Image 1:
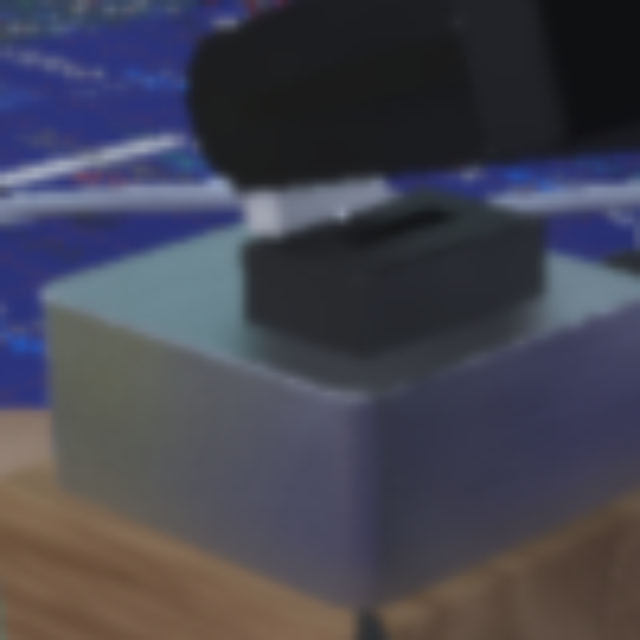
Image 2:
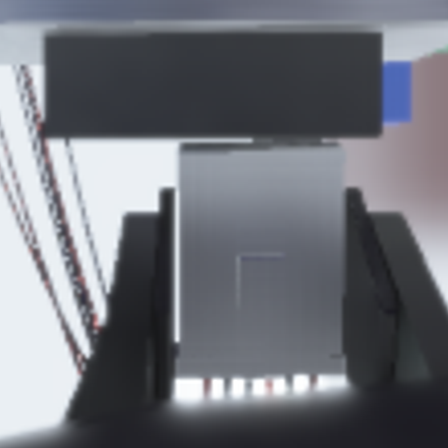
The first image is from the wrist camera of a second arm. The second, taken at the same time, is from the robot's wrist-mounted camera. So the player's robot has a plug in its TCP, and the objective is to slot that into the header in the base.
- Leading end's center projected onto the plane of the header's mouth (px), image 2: (260, 139)
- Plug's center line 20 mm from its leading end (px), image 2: (259, 355)
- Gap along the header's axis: 0.4 mm
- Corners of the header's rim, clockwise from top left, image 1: (326, 239), (429, 206), (464, 215), (361, 248)

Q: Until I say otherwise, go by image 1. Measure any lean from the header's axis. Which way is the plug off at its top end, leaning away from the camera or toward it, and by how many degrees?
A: Away from the camera, 6°

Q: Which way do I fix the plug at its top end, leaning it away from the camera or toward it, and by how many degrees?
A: Toward the camera, 6°

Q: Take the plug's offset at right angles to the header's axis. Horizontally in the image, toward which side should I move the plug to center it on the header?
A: The right.

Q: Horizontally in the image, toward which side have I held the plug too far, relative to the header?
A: The left.
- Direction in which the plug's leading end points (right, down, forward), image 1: [0.16, 0.93, 0.34]
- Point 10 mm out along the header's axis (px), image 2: (214, 255)
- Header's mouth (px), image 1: (396, 227)
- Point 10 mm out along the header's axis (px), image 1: (395, 130)
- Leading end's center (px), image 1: (319, 219)

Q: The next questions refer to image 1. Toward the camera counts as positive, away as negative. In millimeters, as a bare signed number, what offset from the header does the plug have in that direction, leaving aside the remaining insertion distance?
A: -1.6

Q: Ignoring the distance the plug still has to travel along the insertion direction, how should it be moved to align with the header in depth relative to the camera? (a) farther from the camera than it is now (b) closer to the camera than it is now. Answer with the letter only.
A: b
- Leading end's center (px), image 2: (260, 144)

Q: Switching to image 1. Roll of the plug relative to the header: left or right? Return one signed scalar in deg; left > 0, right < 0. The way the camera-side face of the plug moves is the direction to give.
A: 1
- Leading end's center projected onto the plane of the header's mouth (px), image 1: (319, 223)
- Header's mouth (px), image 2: (213, 139)
